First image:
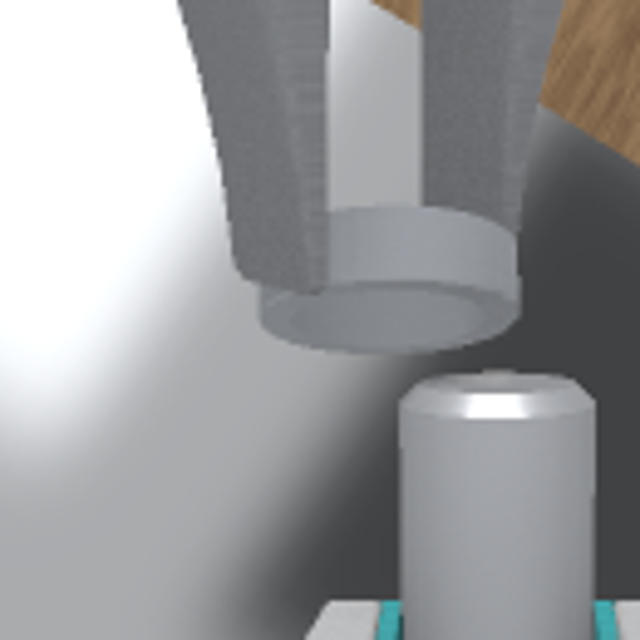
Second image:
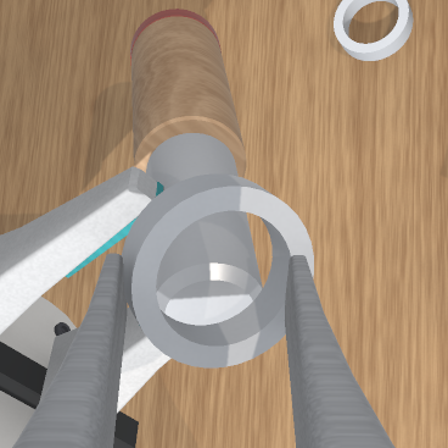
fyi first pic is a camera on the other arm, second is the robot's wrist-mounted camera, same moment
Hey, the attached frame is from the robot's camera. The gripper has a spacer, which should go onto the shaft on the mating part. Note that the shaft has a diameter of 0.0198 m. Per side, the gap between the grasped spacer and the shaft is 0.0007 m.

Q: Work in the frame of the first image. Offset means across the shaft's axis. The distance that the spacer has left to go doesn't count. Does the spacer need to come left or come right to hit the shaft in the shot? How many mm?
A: Right, 11.3 mm
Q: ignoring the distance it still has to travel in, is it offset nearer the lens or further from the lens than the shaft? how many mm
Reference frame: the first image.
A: further from the lens, 11.2 mm
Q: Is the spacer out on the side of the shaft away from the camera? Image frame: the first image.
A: Yes
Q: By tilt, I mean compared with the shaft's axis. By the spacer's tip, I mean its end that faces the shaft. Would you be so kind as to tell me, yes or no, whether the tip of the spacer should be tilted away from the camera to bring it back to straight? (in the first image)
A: Yes
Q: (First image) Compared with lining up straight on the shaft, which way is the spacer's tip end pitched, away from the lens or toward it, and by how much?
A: Toward the lens, 22°
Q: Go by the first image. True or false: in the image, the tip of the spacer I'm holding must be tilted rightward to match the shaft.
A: False
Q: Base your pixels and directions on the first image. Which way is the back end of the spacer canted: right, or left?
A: It's canted left.
